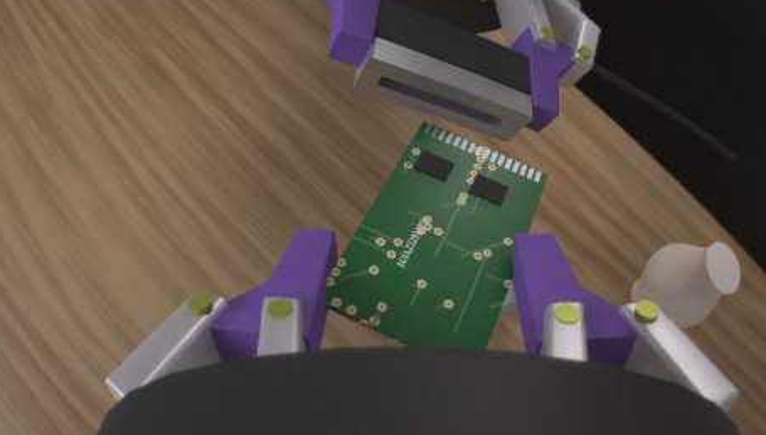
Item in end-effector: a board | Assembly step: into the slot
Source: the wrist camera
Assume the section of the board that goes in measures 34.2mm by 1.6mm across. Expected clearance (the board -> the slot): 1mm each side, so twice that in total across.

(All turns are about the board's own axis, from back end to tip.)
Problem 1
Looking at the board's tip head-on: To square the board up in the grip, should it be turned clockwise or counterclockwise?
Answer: Clockwise
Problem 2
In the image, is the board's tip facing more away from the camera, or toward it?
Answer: Away
